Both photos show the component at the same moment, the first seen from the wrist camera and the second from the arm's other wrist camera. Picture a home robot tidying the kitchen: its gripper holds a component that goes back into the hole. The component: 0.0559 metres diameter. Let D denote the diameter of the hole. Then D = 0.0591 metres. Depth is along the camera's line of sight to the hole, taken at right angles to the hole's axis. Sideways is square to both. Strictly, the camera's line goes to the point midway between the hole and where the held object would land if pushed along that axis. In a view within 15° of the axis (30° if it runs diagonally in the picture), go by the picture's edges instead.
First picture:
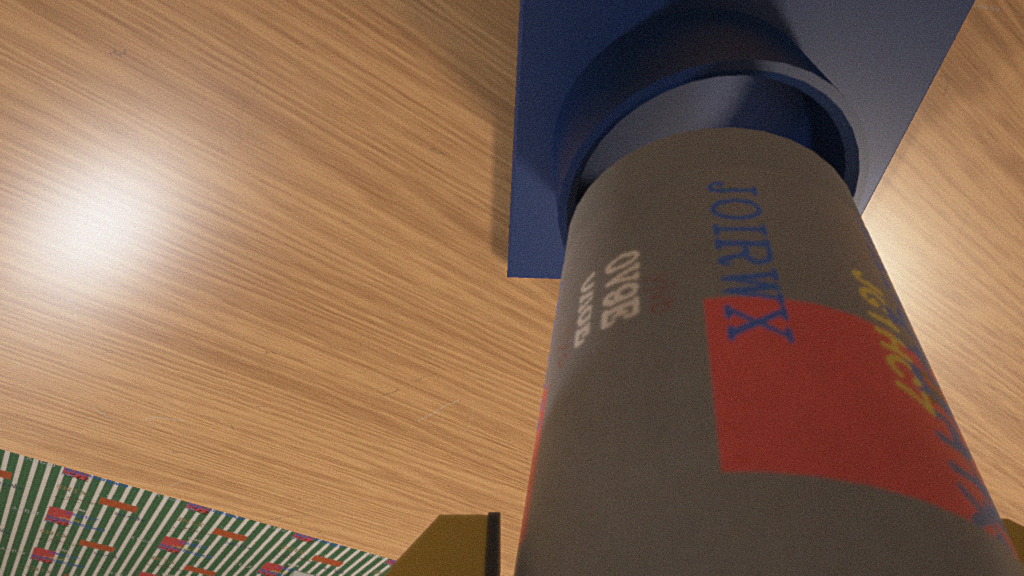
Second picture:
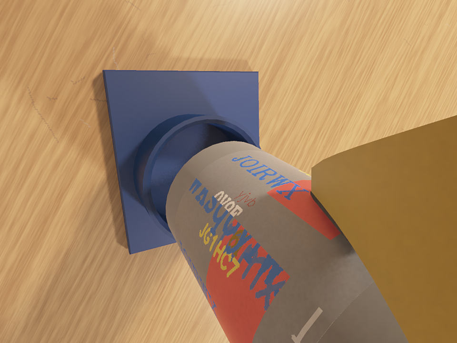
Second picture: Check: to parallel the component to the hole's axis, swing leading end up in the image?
No
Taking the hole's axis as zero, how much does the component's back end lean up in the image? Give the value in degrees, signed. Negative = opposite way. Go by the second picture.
-9
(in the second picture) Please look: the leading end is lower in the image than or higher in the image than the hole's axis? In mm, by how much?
Lower, 4.2 mm
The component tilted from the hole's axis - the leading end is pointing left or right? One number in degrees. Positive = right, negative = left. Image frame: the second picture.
0
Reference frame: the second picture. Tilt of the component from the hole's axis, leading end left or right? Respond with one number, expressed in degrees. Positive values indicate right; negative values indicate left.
0
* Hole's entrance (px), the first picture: (708, 208)
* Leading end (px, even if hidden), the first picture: (703, 248)
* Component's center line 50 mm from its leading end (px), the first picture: (728, 459)
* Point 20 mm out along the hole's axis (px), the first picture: (732, 266)
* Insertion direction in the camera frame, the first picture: [0.00, -0.67, 0.74]
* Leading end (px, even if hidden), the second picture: (224, 198)
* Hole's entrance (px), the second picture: (210, 182)
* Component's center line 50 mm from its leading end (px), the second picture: (292, 266)
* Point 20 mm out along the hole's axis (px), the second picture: (228, 193)
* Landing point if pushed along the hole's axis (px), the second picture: (211, 190)
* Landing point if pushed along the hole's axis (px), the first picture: (688, 209)
